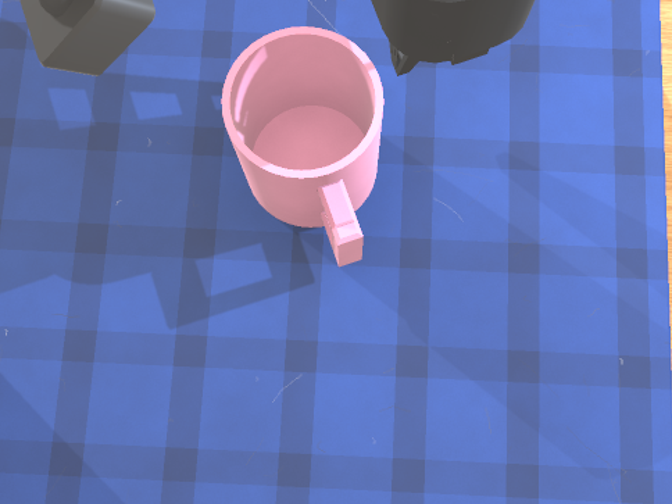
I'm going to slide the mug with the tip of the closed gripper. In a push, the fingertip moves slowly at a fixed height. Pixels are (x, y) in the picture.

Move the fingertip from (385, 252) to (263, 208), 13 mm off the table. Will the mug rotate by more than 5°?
Yes.
